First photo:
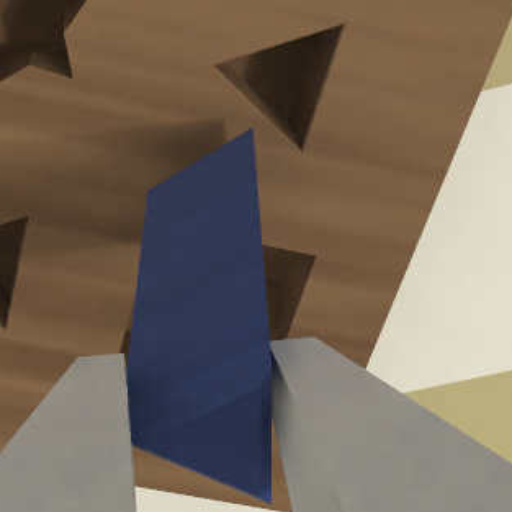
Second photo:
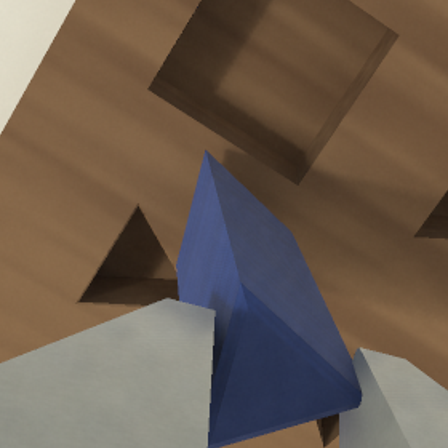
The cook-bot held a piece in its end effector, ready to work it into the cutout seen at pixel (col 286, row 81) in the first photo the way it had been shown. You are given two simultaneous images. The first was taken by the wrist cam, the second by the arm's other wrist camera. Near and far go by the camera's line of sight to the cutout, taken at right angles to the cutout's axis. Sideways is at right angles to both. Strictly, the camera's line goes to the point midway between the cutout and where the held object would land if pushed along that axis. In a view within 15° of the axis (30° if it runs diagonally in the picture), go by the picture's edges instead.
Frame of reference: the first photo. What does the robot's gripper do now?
Tilt the piece's tail end 6° right, pivoting on its tip. Turn it 18° clockwise, as seen from its tail end. Move the piece 15.5 mm right and 9.8 mm towards the camera. Then push it straight in.
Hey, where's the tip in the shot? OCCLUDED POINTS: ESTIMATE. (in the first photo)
(217,184)
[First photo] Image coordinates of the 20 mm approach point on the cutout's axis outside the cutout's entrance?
(309,123)
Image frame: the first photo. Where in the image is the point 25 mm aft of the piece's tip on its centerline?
(218,258)
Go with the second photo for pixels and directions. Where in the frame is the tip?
(224,214)
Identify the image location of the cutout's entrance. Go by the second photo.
(137,273)
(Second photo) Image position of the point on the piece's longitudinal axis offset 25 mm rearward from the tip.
(236,260)
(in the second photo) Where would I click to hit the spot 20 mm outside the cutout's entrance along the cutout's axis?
(121,317)
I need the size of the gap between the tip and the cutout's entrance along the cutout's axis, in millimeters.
2.9
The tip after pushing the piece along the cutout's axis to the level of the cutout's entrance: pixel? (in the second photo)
(224,209)
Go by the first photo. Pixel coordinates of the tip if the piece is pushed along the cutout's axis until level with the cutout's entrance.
(215,177)
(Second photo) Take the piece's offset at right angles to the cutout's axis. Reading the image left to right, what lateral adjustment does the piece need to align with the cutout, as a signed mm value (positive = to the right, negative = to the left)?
-11.1 mm
